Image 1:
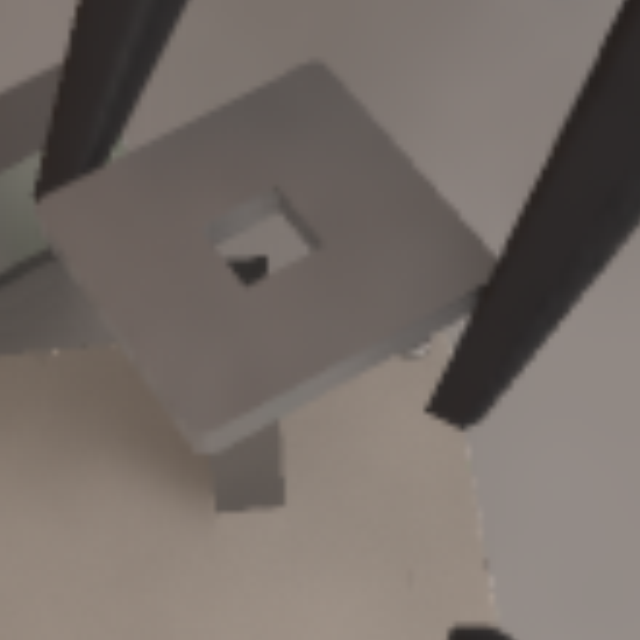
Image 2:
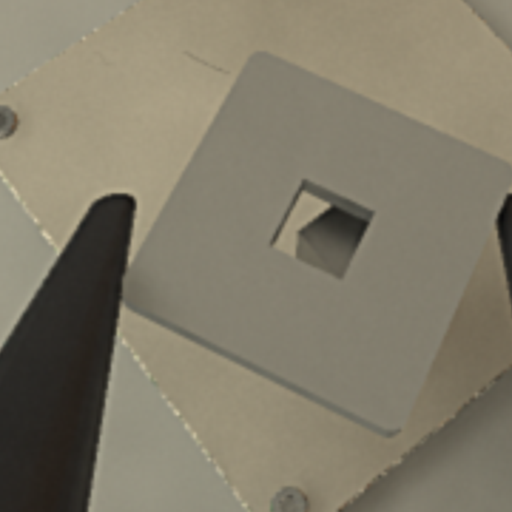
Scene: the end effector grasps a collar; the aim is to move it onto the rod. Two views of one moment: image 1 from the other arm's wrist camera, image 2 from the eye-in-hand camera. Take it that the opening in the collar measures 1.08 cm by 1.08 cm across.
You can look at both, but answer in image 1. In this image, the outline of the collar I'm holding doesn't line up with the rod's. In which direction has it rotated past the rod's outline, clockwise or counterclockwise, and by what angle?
Counterclockwise, 26°.
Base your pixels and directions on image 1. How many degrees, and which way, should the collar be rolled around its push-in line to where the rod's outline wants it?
26° clockwise.
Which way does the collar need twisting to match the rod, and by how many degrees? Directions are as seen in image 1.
Clockwise, 26°
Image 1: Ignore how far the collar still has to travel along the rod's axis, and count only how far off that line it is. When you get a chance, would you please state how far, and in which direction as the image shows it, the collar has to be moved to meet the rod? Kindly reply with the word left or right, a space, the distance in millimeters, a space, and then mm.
left 4 mm
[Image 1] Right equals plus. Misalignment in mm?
4 mm
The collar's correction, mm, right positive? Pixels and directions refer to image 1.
-4 mm
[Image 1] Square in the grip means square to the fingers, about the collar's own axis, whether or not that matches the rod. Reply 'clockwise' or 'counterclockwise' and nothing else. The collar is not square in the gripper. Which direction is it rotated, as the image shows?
clockwise
